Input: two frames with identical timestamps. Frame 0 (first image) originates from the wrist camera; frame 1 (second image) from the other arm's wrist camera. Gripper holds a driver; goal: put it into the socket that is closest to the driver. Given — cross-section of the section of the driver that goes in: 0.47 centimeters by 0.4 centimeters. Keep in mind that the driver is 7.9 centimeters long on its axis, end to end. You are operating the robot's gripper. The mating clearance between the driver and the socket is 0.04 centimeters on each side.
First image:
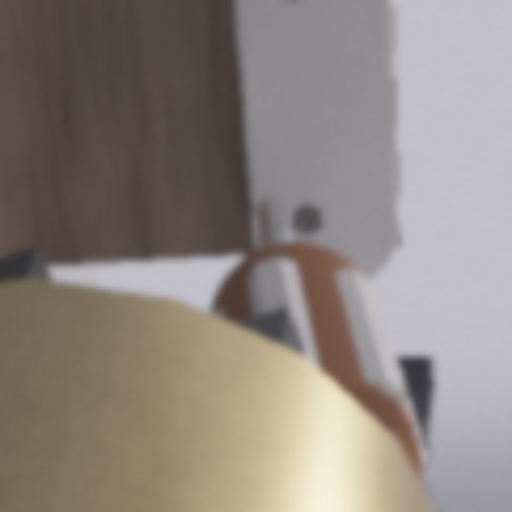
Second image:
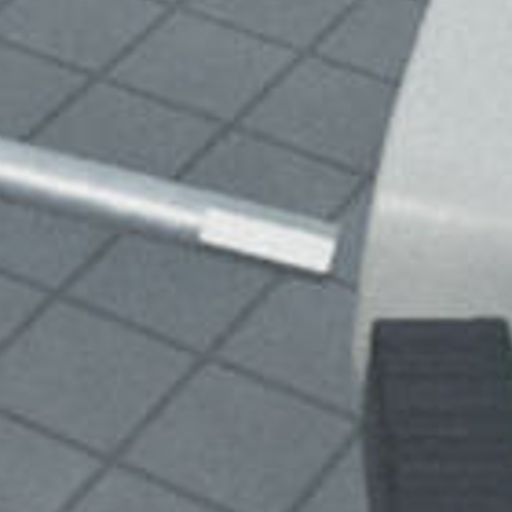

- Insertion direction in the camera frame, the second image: [0.96, 0.20, -0.18]
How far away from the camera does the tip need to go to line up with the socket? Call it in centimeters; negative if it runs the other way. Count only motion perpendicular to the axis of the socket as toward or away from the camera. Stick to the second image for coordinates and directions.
-0.62
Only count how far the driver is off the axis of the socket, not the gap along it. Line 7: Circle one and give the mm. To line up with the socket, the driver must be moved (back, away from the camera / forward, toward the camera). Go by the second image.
Forward, toward the camera, 6.2 mm
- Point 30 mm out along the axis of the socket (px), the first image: [307, 303]
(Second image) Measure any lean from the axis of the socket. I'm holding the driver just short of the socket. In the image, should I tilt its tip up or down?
Up
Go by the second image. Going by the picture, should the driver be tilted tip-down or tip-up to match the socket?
tip-up
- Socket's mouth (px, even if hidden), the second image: [385, 237]
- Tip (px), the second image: [335, 256]
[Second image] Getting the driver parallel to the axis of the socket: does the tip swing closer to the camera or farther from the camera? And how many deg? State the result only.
4° closer
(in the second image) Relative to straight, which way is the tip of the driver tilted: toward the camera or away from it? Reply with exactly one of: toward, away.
away
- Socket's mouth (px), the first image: [306, 219]
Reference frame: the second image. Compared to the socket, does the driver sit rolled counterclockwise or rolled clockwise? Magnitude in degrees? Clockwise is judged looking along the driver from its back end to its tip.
Can't tell exactly from this view: probably between 2° counterclockwise and 30° counterclockwise. A closer look or another angle would help.
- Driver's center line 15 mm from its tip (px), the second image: [144, 206]
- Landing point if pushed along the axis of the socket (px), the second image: [387, 266]
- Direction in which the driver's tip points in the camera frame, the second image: [0.96, 0.26, -0.11]
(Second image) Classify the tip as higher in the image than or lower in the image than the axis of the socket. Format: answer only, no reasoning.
Lower
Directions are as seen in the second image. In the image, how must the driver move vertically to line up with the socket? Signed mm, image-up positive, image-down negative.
+2.1 mm
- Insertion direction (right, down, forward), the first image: [0.02, -0.54, 0.84]
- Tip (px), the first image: [269, 209]
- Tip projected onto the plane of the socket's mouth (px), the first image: [269, 199]
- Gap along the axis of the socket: 0.40 cm
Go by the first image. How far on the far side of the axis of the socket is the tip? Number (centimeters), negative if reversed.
-0.32
